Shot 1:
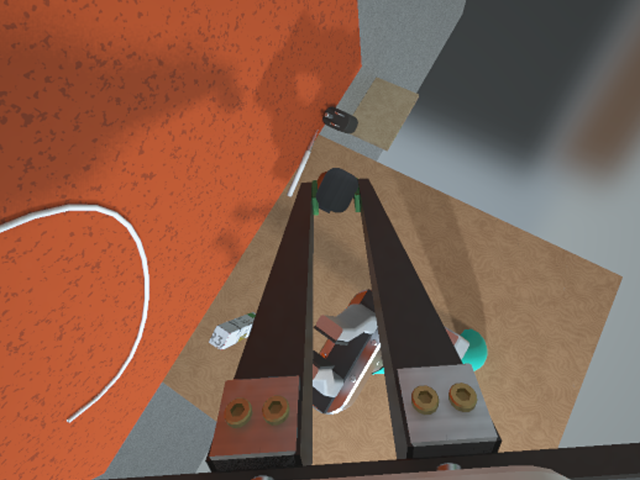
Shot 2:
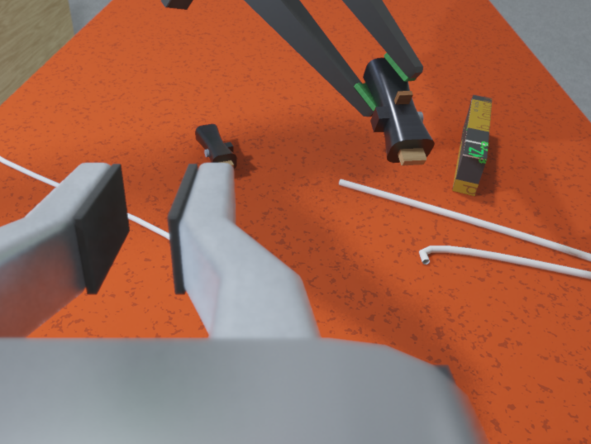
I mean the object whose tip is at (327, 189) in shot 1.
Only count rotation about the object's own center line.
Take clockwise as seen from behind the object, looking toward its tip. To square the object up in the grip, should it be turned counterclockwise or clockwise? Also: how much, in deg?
31° counterclockwise
